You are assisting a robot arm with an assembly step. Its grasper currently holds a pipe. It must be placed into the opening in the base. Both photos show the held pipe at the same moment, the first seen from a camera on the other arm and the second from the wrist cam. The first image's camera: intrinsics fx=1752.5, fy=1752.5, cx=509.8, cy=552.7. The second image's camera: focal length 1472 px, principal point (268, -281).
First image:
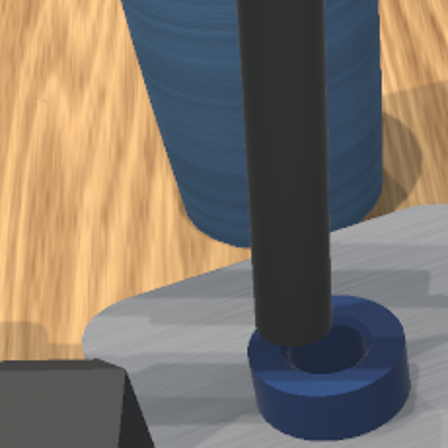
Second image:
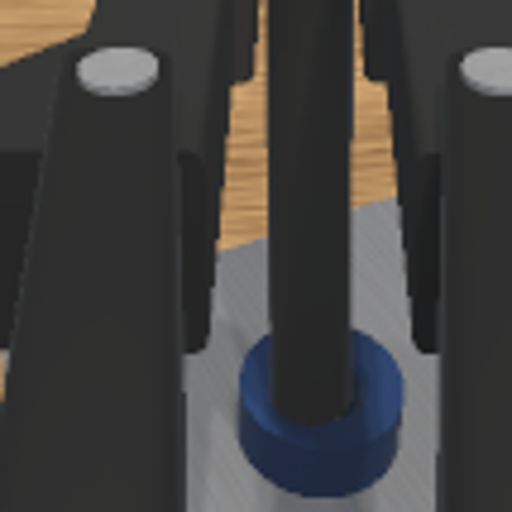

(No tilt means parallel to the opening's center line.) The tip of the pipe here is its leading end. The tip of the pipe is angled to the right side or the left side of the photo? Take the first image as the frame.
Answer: It is angled to the left side.

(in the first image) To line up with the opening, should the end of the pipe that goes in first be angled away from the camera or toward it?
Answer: away

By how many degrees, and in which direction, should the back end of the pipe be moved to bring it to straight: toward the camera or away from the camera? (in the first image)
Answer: 2.6°, toward the camera

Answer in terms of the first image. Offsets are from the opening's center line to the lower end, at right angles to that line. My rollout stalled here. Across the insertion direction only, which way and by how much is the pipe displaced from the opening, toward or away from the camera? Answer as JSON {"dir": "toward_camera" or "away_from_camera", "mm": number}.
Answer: {"dir": "away_from_camera", "mm": 2.1}

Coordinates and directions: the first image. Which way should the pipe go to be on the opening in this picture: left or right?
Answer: right

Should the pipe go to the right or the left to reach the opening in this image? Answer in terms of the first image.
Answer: The right

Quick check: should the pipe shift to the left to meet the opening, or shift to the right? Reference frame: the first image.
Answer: It should shift to the right.
